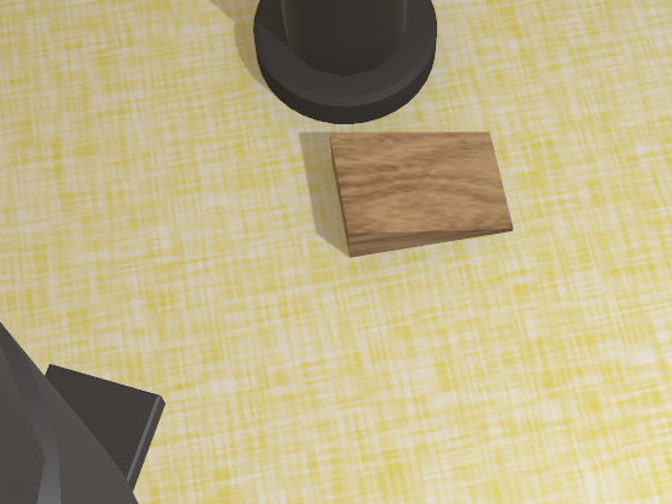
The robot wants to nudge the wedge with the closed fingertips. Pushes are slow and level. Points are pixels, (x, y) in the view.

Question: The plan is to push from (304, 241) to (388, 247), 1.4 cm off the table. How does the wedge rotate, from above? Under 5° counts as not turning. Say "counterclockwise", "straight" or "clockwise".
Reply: counterclockwise
